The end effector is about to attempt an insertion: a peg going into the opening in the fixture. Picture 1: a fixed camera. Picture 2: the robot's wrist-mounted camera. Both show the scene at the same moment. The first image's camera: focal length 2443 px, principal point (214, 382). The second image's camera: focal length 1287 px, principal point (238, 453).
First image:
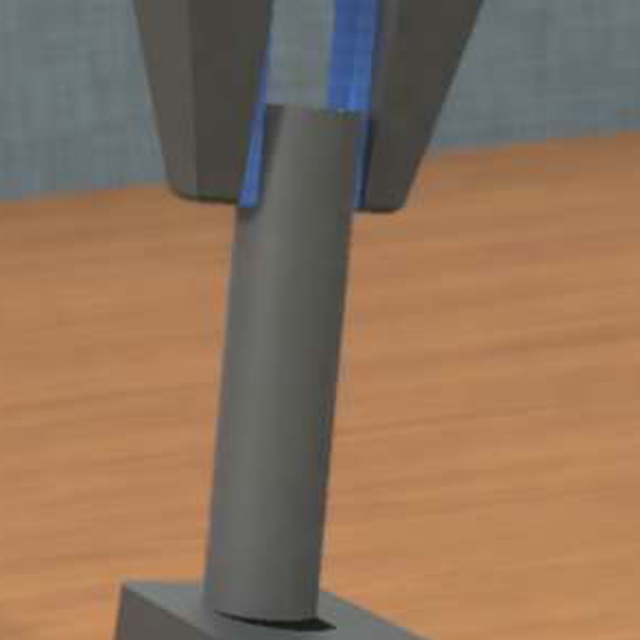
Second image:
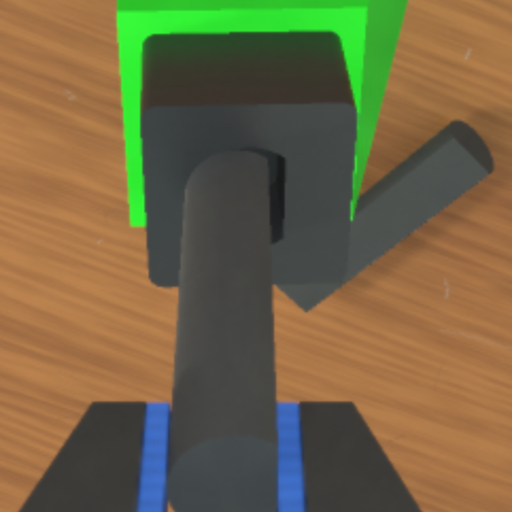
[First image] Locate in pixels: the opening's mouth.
(275, 613)

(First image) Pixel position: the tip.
(261, 606)

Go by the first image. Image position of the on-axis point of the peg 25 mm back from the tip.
(282, 369)

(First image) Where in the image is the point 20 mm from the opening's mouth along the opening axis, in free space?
(303, 425)

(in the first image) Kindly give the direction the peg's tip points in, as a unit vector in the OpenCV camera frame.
[-0.08, 0.99, 0.12]

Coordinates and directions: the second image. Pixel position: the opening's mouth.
(248, 200)

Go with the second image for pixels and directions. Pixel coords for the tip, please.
(237, 198)

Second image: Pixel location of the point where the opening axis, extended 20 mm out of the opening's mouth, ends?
(257, 298)

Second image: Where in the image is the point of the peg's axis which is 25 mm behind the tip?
(237, 317)

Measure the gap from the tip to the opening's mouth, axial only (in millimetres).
1

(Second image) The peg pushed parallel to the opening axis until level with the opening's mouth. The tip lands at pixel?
(237, 195)

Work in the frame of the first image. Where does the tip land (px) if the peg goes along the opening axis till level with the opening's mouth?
(260, 611)

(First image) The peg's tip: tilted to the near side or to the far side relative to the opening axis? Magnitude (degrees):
1° to the near side

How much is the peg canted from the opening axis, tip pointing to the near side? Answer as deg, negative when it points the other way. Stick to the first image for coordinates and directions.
1

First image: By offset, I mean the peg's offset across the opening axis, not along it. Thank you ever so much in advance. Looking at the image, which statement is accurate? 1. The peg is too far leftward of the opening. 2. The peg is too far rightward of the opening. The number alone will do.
1

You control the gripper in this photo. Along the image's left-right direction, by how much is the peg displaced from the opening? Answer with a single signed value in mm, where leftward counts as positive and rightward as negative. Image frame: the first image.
+2 mm

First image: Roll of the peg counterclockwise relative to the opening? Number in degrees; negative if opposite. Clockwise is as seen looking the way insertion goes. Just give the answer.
0
